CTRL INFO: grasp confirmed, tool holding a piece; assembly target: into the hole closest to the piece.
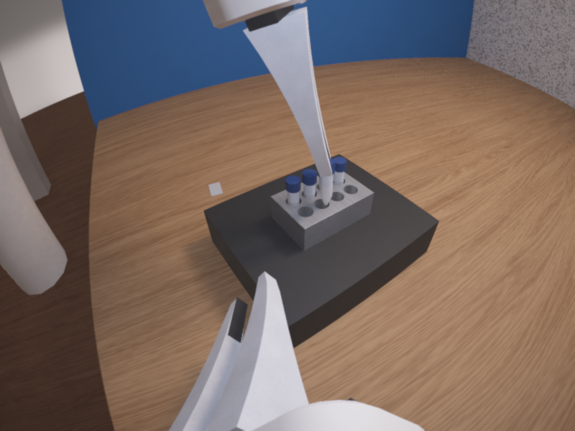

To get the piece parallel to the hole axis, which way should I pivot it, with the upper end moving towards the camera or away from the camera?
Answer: Towards
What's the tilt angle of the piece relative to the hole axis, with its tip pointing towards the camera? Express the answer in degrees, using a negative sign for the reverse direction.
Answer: 7.9
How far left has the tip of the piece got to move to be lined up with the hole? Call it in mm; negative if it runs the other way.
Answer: 3.4
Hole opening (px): x=321, y=203
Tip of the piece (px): x=325, y=204
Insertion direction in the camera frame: [0.03, 0.74, 0.67]
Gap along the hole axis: 0.3 mm
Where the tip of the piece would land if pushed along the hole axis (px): x=325, y=204
